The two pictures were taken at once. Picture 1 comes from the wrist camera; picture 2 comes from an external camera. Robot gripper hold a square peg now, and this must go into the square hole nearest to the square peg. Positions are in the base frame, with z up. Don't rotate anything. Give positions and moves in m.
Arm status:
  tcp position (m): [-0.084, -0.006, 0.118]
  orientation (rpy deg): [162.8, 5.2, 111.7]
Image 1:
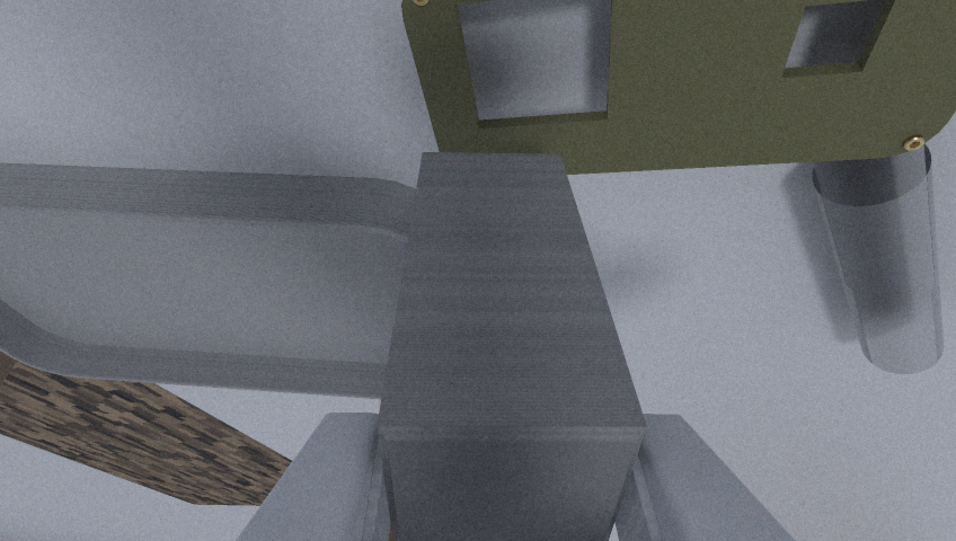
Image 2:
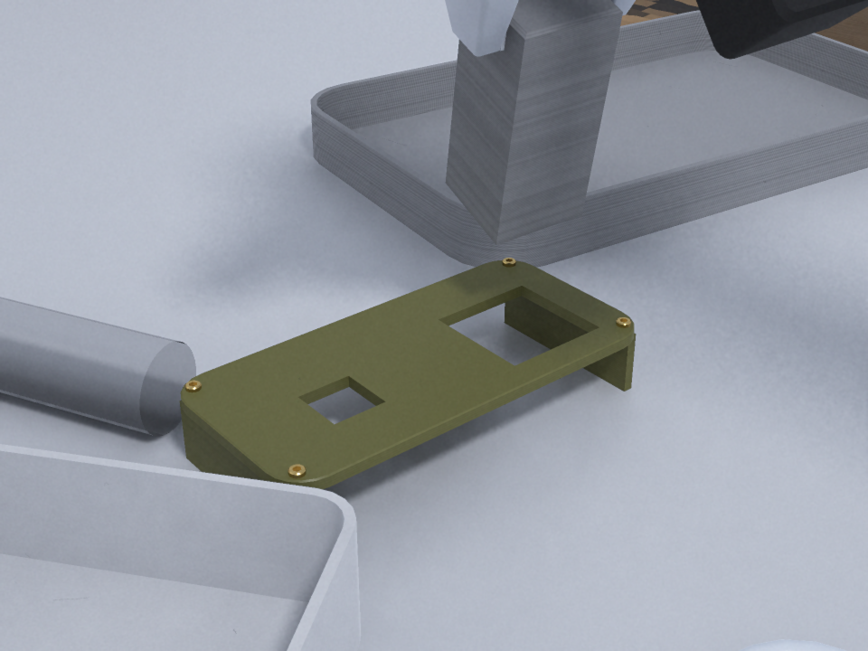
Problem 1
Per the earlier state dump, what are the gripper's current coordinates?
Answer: [-0.084, -0.006, 0.118]

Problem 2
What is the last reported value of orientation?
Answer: [162.8, 5.2, 111.7]
